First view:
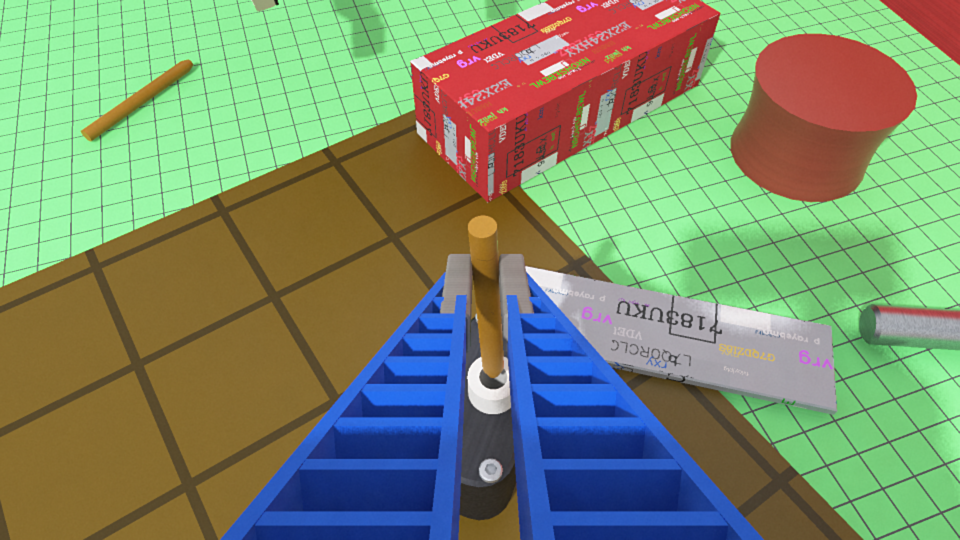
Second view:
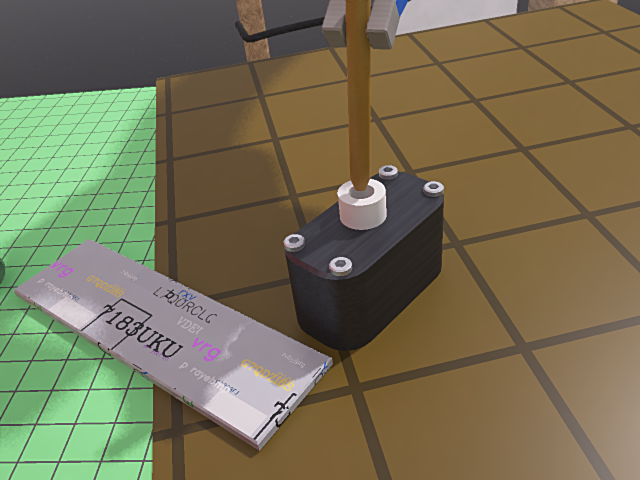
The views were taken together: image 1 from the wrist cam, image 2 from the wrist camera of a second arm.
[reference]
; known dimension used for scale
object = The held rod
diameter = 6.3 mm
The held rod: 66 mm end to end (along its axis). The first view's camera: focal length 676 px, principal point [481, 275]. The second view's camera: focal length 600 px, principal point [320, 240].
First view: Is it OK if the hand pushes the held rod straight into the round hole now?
No. Tilt the held rod's back end 2.9 deg right, pivoting on its lower end. Then slide it straight in.
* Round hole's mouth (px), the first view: [493, 376]
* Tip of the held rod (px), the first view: [493, 372]
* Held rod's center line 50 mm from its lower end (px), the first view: [485, 270]
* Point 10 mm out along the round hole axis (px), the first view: [493, 360]
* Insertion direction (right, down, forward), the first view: [0.00, 0.59, 0.81]
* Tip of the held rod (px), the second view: [360, 187]
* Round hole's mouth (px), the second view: [361, 191]
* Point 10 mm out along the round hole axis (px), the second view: [359, 164]
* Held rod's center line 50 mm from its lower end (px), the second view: [358, 29]
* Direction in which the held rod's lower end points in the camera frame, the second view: [0.05, 0.77, 0.64]
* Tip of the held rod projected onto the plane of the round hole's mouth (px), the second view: [360, 192]
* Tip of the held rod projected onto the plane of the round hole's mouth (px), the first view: [493, 375]
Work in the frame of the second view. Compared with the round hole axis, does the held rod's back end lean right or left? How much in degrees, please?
Right, 2.7 deg
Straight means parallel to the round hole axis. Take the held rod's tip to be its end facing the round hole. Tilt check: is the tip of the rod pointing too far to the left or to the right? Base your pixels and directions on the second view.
left
